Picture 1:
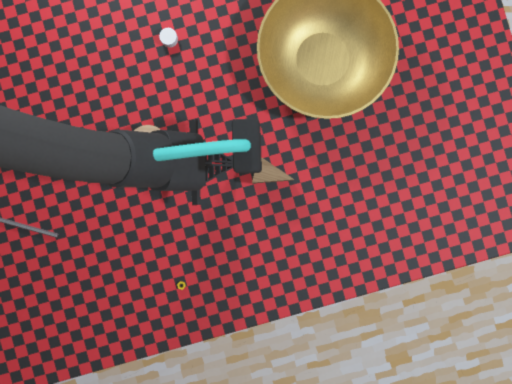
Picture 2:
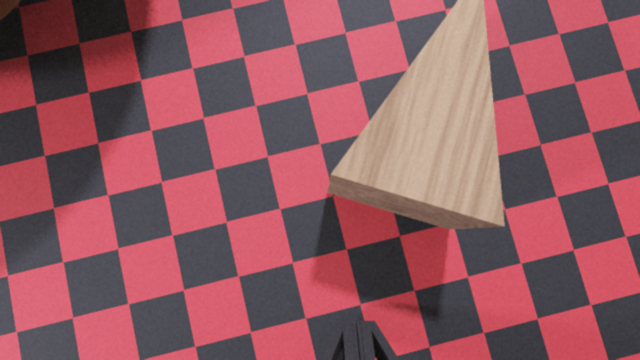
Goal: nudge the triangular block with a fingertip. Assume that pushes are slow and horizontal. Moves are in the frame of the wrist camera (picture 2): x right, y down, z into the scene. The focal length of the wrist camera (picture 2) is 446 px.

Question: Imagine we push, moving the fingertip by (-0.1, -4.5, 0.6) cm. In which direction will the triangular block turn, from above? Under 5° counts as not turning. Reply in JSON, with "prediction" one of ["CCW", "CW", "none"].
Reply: {"prediction": "CW"}

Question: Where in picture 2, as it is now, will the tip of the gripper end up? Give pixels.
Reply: (350, 158)

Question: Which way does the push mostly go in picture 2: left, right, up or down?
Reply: up

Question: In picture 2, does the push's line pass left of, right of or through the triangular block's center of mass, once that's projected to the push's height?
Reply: Left of it
